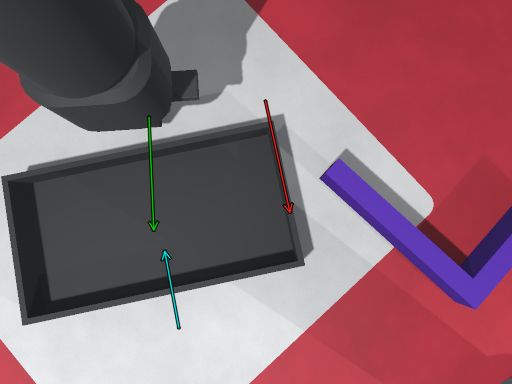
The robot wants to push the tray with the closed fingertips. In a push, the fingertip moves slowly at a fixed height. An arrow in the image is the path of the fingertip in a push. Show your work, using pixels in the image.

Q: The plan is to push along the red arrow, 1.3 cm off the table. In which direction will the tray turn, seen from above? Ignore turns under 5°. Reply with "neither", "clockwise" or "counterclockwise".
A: Center of mass: [157, 220]
Path: [265, 100] to [289, 212]
Looking along the push, its line passes 9.5 cm left of the center of mass.
Pushing on the left turns it clockwise.
Answer: clockwise
